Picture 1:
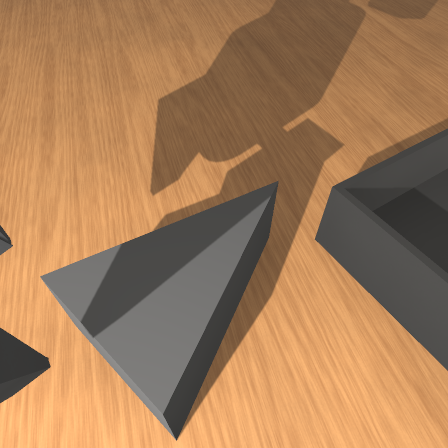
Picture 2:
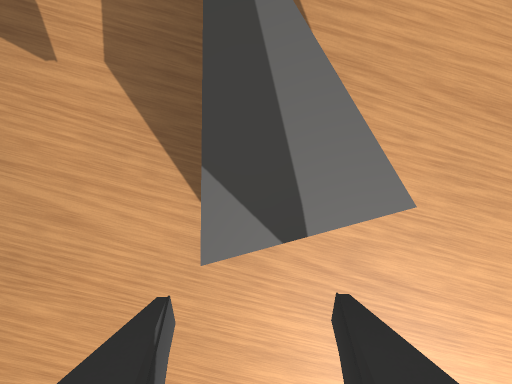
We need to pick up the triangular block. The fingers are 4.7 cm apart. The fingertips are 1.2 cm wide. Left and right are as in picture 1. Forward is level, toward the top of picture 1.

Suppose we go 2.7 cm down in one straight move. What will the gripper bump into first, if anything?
Nothing
